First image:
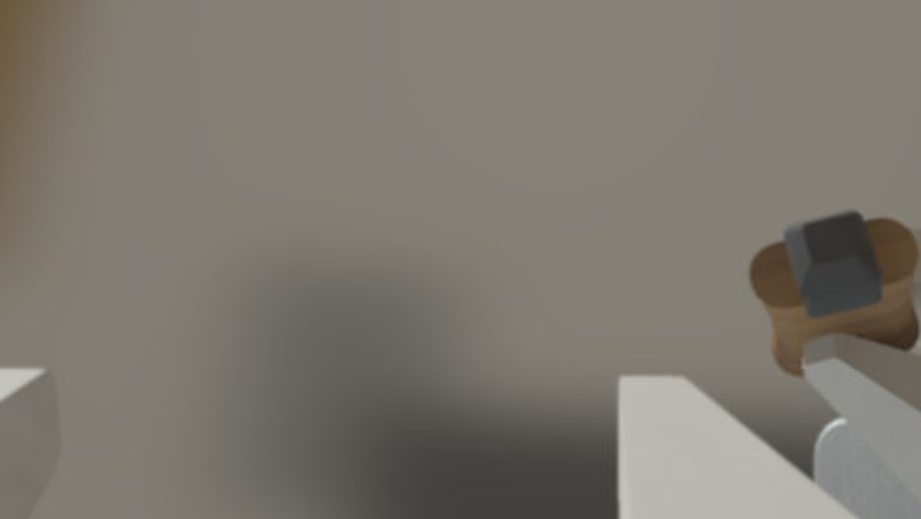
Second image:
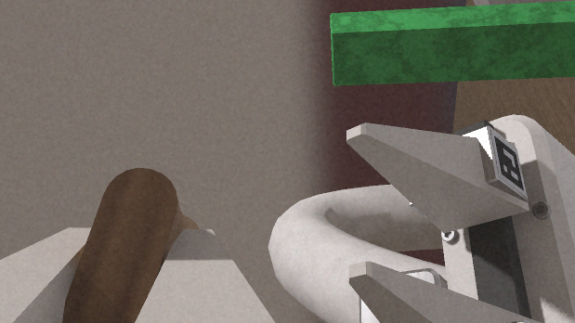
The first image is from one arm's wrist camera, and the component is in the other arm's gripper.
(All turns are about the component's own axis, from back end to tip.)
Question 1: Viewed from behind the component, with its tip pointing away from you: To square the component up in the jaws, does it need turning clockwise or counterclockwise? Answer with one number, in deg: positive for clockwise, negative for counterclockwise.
-13
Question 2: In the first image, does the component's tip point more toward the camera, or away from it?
Toward
